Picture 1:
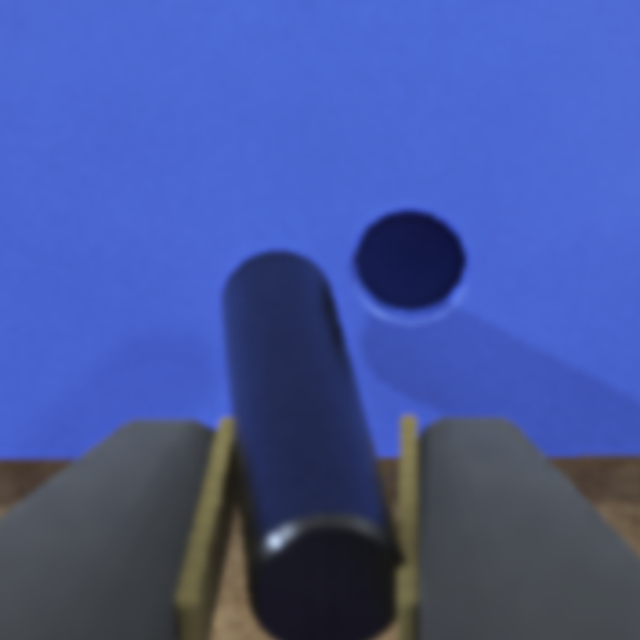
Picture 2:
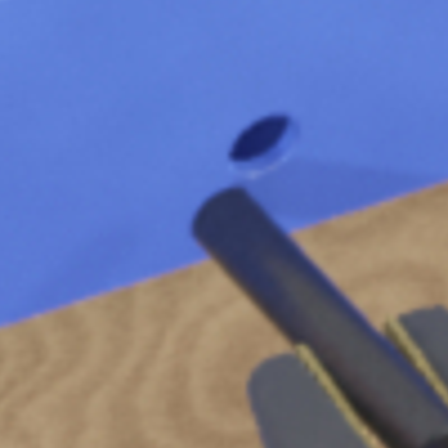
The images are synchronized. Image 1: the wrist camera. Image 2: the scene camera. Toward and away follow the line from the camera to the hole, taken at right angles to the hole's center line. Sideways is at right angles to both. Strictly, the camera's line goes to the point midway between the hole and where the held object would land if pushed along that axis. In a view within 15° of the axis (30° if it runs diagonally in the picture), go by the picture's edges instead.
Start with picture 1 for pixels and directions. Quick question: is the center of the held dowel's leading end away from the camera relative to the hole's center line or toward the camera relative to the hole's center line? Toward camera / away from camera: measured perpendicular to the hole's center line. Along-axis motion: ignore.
Away

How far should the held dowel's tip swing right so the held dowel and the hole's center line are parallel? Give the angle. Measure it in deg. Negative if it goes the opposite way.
7

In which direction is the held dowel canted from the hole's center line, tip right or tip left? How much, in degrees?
Left, 7°
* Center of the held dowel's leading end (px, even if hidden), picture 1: [277, 302]
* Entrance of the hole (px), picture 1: [410, 267]
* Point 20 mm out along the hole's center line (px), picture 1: [410, 351]
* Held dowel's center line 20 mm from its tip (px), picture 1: [294, 396]
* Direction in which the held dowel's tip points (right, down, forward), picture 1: [-0.15, -0.39, 0.91]
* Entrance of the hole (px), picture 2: [264, 145]
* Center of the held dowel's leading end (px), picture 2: [218, 212]
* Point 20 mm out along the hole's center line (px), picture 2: [337, 246]
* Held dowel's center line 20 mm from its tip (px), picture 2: [308, 310]
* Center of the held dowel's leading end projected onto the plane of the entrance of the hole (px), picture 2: [188, 170]
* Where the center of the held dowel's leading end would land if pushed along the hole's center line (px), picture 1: [283, 269]
